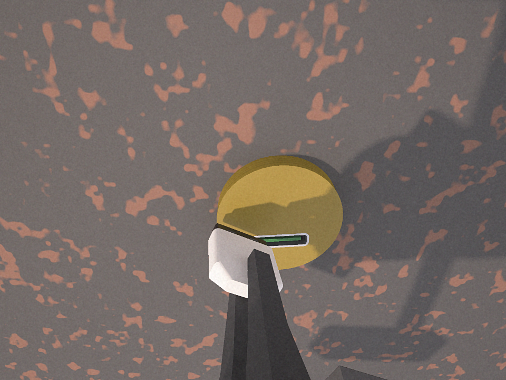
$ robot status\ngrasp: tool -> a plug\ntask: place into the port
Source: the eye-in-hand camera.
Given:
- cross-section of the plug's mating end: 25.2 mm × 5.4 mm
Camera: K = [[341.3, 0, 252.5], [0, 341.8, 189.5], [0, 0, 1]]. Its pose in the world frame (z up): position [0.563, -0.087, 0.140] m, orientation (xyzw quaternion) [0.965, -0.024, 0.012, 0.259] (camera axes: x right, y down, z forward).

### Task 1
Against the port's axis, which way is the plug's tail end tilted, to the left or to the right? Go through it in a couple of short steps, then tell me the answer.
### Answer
Leading end at (239, 236)
30 mm back along its center line: (246, 279)
If it were straight, that would be at (239, 286)
The difference has a component of 7.5 px to the right
At about 2.69 px/mm, that's 7.5 / 2.69 = 2.8 mm
Its tail end leans asin(2.8 / 30) = 5° that way, so its leading end points to the left
So: Right
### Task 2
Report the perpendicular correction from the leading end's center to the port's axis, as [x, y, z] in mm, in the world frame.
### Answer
[19.0, -9.3, 0.0]
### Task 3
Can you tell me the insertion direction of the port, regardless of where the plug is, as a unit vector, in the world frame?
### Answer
[0.00, 0.00, -1.00]
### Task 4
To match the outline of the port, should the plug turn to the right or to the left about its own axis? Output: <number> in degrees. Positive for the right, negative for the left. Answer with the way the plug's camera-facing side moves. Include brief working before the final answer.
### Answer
Across its leading end, its midline runs from (213, 227) to (264, 245)
Matched to the port, that would run from (211, 239) to (267, 233)
So it's rolled about 30° to the right
So: -30
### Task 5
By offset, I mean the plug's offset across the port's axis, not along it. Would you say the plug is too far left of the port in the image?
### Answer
Yes
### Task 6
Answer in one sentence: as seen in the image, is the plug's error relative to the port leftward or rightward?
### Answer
Its error is leftward.
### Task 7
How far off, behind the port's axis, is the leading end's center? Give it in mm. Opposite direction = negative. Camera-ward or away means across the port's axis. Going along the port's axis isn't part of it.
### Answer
-10.0
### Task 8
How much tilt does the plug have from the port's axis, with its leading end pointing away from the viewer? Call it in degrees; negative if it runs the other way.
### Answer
6
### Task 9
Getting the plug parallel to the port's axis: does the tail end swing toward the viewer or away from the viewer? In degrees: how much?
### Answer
6° away
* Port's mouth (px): (280, 240)
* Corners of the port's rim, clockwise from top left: (253, 237), (306, 234), (306, 244), (254, 247)
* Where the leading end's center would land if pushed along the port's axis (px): (239, 227)
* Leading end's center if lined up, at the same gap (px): (281, 250)
